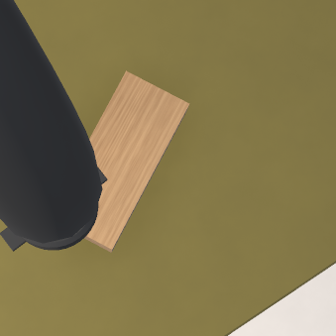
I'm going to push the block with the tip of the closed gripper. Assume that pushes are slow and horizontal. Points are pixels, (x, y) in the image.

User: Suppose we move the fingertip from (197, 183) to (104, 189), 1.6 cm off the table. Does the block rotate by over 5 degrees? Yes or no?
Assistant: Yes
